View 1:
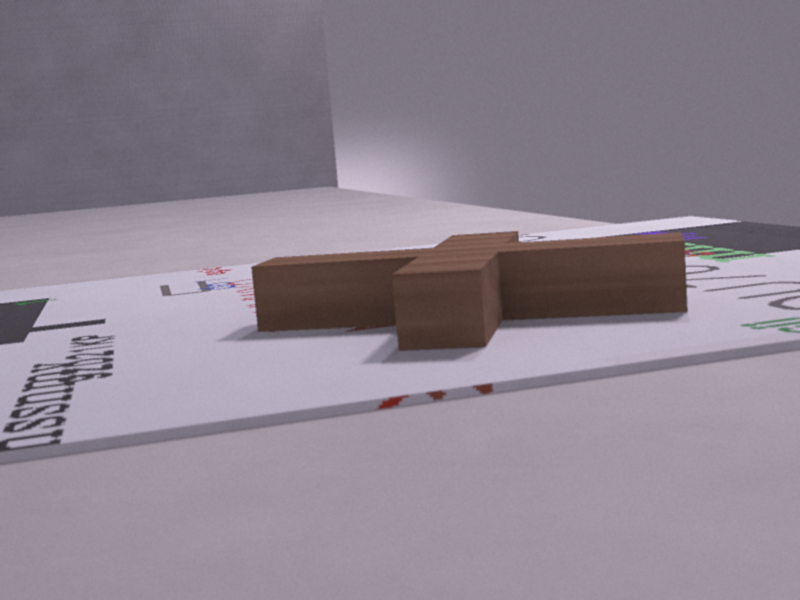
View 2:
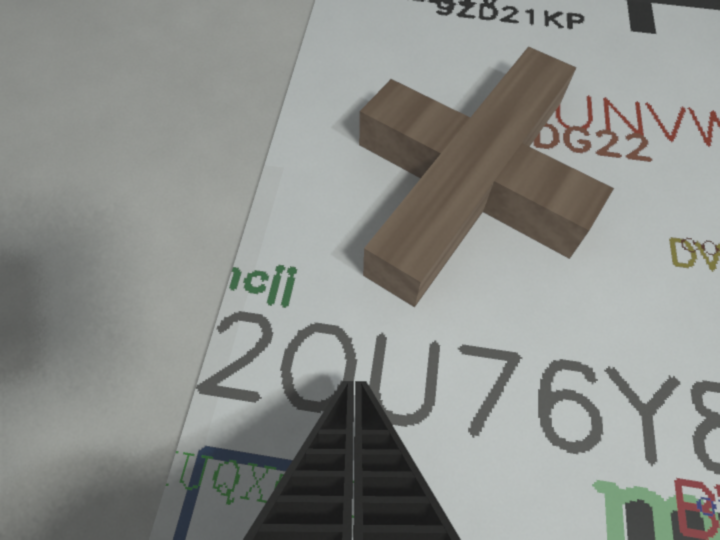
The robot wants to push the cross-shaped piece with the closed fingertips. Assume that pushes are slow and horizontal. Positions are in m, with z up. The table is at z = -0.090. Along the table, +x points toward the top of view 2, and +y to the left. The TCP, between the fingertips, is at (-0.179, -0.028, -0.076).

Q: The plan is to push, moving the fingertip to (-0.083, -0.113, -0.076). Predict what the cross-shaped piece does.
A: It slides, and turns counterclockwise by about 35° (seen from above).

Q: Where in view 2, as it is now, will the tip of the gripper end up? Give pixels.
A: (577, 154)

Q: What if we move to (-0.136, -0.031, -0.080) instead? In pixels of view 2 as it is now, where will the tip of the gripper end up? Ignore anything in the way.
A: (364, 281)
